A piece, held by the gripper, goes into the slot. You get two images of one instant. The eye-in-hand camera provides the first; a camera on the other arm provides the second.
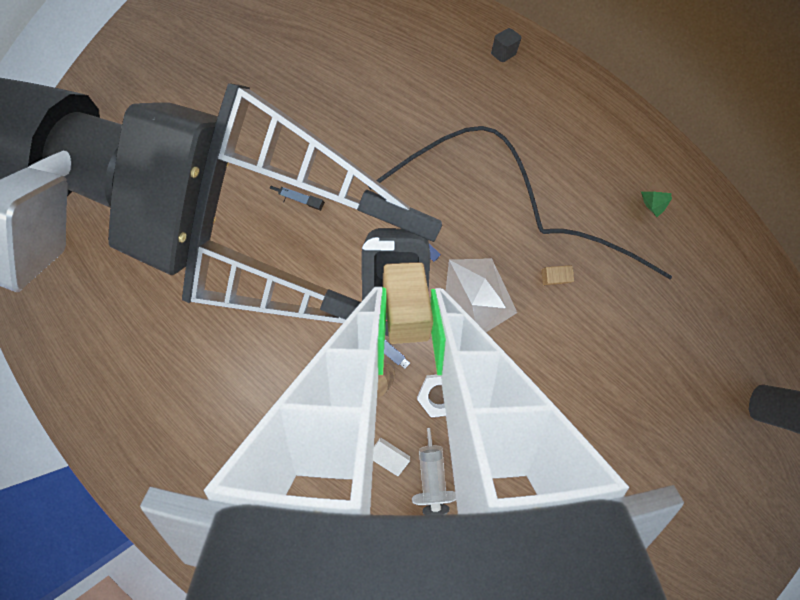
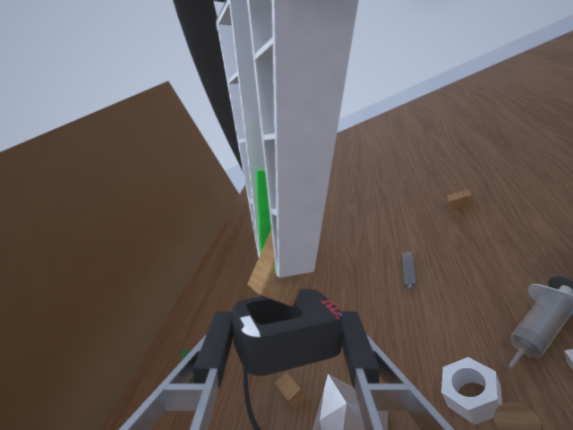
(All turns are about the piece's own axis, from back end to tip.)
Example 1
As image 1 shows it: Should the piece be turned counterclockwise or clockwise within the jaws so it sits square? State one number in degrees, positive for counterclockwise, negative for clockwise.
1
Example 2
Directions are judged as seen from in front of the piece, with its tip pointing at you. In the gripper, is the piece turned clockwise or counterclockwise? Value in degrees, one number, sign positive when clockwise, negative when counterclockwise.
-1
